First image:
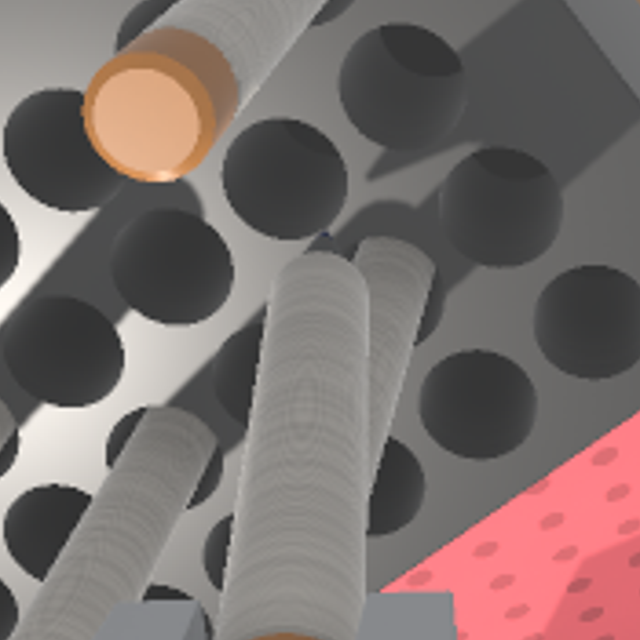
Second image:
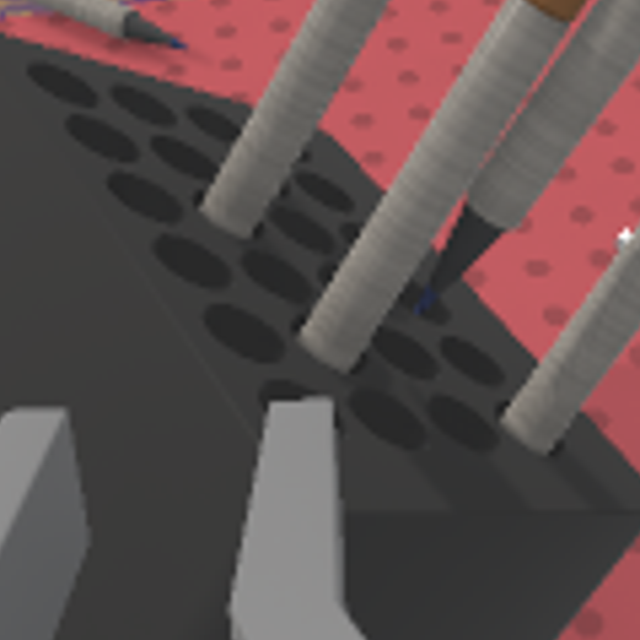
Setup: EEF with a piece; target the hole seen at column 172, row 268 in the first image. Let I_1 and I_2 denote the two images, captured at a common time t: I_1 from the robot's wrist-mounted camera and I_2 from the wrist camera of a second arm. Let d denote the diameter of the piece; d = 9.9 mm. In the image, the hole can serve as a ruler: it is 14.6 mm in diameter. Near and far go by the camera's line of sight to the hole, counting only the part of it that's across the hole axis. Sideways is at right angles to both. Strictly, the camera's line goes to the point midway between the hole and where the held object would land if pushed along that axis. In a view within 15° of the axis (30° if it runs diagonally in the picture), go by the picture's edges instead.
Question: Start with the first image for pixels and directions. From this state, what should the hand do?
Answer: Swing the piece's rear end 6° left and 4° to the far side, pivoting on its leading end. Move the piece 12.8 mm left and 17.0 mm to the far side. Then guide it straight in.
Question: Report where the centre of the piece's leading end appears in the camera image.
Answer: [325, 234]
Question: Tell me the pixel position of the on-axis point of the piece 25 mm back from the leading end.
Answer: [318, 307]
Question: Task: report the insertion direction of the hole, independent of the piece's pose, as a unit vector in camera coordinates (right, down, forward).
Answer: [0.01, -0.42, 0.91]
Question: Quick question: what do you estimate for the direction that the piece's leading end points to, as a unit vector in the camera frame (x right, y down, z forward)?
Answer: [-0.11, -0.42, 0.90]
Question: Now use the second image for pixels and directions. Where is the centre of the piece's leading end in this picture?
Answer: [417, 313]
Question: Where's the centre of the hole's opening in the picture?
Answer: [351, 289]
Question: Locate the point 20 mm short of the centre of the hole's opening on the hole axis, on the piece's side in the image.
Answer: [409, 196]
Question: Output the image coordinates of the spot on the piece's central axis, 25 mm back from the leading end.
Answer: [501, 195]
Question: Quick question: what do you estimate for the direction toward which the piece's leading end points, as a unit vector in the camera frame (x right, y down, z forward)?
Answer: [-0.51, 0.72, 0.47]
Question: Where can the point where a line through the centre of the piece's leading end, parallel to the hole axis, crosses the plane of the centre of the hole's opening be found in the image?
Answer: [386, 359]
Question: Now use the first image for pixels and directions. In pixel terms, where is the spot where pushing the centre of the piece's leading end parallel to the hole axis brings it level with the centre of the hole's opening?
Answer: [337, 209]
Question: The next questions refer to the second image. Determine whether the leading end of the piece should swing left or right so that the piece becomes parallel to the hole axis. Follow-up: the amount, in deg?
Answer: 2° right
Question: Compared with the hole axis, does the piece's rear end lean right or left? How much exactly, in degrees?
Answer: 2° right
